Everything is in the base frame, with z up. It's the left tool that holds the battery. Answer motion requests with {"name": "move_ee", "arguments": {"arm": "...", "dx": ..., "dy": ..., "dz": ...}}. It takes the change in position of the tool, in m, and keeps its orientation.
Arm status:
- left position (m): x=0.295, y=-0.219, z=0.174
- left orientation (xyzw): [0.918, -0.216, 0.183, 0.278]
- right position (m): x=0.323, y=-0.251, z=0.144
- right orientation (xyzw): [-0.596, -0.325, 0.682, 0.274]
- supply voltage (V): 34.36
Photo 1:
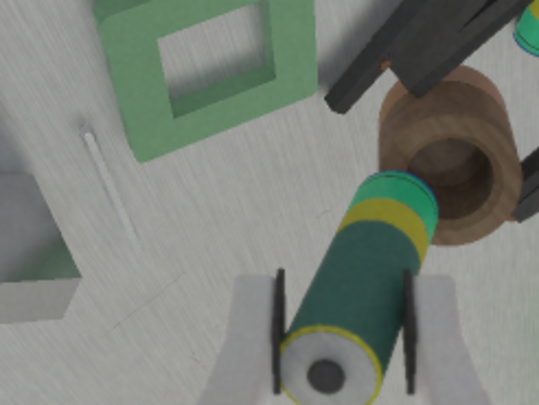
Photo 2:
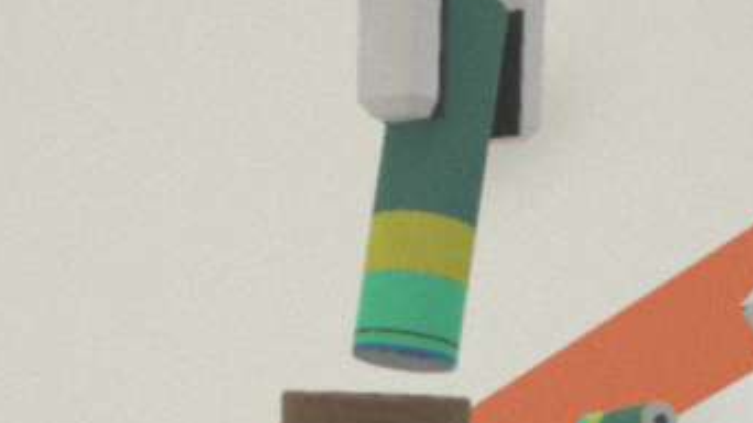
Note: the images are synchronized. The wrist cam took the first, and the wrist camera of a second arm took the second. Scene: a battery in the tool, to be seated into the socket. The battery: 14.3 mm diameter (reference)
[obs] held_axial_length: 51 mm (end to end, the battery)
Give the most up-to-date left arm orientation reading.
[0.918, -0.216, 0.183, 0.278]
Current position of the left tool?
x=0.295, y=-0.219, z=0.174
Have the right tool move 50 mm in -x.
{"name": "move_ee", "arguments": {"arm": "right", "dx": -0.050, "dy": 0.000, "dz": 0.000}}
